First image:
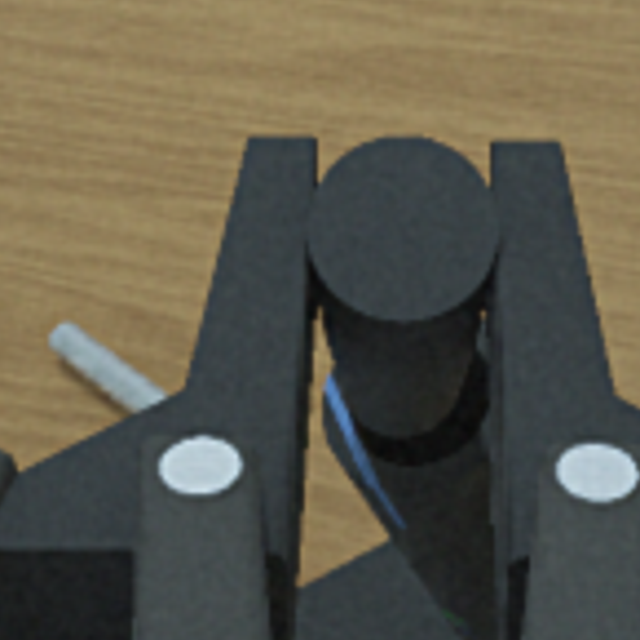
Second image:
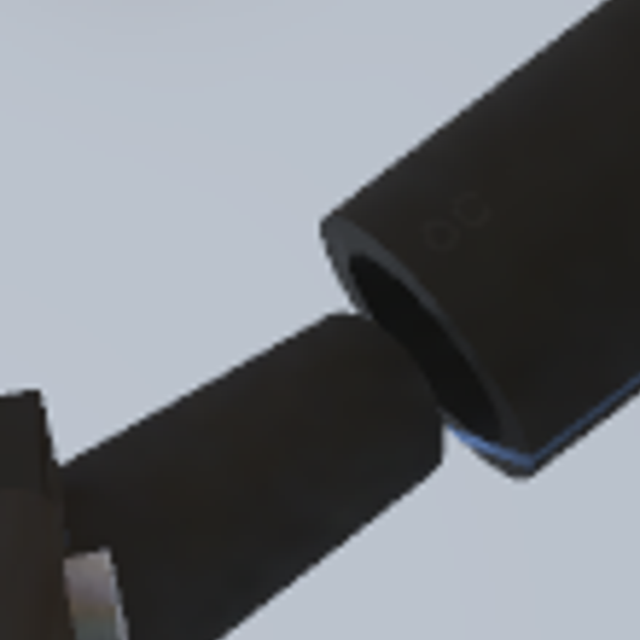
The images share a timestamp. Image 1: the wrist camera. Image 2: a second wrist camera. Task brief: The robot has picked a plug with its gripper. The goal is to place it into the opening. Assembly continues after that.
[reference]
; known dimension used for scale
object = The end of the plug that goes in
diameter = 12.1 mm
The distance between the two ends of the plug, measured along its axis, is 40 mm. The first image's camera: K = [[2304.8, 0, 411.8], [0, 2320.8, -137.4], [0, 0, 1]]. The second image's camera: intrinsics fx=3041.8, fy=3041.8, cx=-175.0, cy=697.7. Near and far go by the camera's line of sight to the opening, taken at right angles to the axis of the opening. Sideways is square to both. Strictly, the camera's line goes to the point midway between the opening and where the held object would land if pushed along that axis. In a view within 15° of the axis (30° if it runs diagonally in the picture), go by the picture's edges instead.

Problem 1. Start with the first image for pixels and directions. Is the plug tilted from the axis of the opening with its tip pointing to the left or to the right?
Left

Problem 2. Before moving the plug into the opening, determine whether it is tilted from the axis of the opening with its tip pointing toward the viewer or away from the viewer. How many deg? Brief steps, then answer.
Tip at [400, 376]
30 mm back along its center line: [402, 268]
If it were straight, that would be at [285, 185]
The difference has a component of 115.5 px toward the viewer
At about 11.54 px/mm, that's 115.5 / 11.54 = 10.0 mm
Its back end leans asin(10.0 / 30) = 19° that way, so its tip points away from the viewer
Final answer: Away, 19 degrees
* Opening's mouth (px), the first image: [420, 395]
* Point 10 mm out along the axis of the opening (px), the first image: [386, 338]
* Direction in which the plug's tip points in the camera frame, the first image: [-0.01, 0.45, 0.89]
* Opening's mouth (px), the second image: [424, 348]
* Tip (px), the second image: [375, 397]
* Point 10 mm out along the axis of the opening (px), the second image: [270, 467]
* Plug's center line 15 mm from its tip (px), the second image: [159, 541]
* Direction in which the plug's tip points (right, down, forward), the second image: [0.78, -0.51, 0.35]
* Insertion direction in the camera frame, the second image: [0.79, -0.61, -0.01]
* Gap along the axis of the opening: 3.4 mm
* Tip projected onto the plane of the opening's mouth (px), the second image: [428, 357]
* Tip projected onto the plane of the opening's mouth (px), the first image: [411, 395]

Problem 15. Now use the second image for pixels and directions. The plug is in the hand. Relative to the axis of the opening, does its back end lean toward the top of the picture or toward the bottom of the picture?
Up

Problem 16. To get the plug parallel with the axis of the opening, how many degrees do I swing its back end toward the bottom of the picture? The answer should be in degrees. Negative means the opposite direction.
+3

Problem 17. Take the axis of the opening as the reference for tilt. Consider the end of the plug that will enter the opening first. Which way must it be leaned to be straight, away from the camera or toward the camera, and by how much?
Toward the camera, 21°
